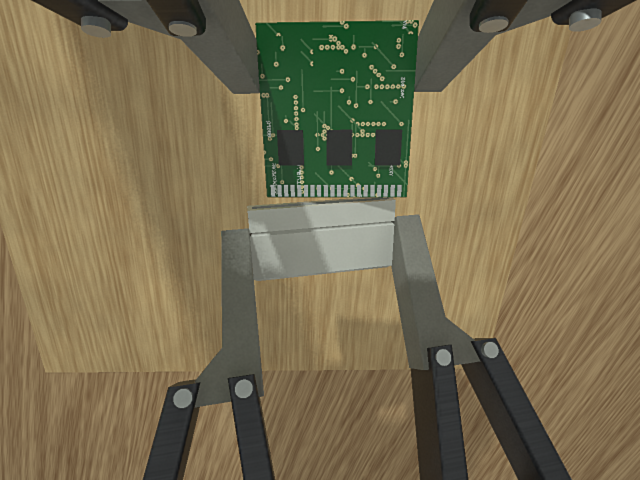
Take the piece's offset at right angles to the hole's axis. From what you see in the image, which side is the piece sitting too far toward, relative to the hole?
The right
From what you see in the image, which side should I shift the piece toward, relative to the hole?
The left
